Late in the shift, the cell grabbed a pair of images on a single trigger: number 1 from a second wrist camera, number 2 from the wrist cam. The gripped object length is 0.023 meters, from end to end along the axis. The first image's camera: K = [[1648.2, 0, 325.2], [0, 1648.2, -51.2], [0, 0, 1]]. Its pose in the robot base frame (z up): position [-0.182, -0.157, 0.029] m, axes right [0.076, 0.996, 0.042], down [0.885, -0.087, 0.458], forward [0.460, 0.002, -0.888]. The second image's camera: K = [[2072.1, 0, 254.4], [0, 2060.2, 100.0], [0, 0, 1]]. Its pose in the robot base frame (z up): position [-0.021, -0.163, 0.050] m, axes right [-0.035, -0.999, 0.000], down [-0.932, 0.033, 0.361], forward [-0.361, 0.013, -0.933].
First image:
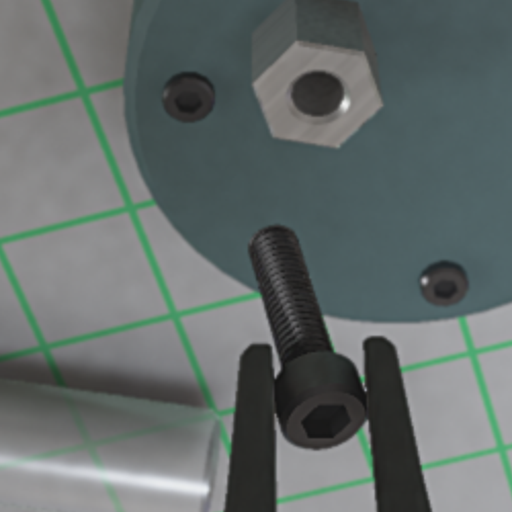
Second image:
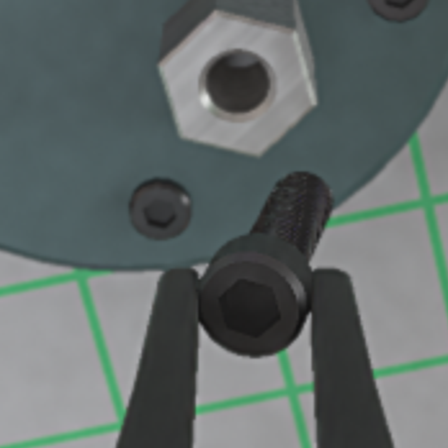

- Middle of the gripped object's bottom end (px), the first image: (272, 243)
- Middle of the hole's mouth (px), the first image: (318, 97)
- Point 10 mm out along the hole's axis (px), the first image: (321, 149)
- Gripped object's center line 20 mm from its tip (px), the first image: (319, 398)
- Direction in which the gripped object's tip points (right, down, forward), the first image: [-0.22, -0.51, 0.83]
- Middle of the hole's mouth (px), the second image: (237, 86)
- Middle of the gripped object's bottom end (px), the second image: (303, 199)
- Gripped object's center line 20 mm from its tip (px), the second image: (256, 293)
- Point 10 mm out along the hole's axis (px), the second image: (236, 128)
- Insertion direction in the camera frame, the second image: [0.00, -0.36, 0.93]
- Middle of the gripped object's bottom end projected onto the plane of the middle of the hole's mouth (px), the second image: (296, 85)
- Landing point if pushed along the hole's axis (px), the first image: (269, 100)
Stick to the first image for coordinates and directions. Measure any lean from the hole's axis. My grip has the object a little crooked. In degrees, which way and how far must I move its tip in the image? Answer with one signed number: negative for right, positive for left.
-10°
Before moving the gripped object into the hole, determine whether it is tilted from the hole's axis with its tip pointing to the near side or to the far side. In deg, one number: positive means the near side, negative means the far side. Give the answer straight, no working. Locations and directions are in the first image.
5
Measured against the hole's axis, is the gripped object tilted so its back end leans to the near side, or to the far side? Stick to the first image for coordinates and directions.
Far side
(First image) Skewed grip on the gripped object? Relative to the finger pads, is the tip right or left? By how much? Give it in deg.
Left, 10°
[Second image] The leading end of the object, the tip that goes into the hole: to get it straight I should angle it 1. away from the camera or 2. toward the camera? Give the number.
2
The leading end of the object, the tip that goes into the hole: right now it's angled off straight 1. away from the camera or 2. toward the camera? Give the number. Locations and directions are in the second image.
1
